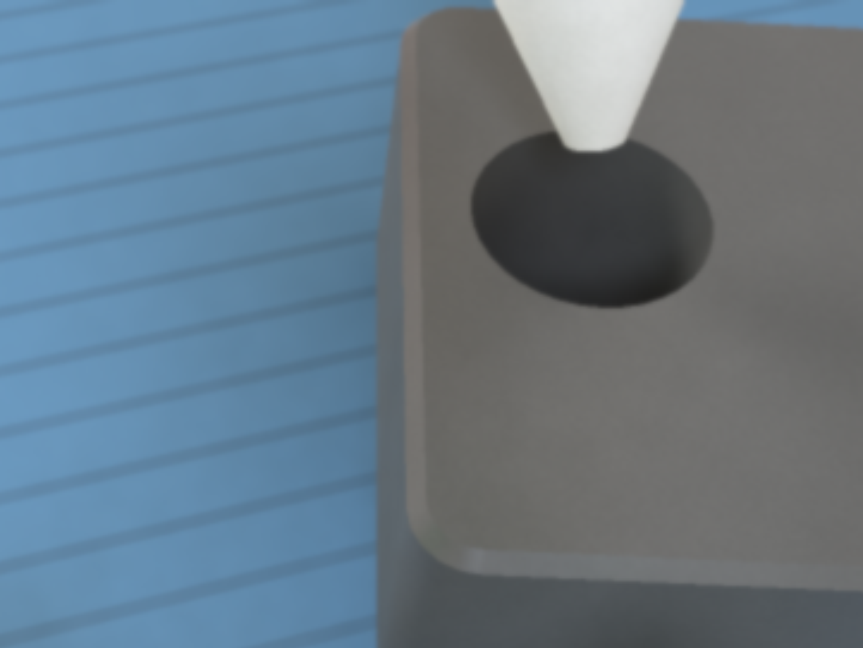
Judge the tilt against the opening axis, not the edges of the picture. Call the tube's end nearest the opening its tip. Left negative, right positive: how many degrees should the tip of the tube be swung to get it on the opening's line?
-16°
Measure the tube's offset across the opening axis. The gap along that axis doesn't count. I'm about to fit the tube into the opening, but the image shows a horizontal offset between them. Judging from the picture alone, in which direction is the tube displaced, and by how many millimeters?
Left, 2 mm.
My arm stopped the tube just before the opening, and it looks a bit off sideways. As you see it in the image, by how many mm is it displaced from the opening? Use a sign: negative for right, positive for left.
+2 mm
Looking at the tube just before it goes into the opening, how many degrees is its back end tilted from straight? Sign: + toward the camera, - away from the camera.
-19°
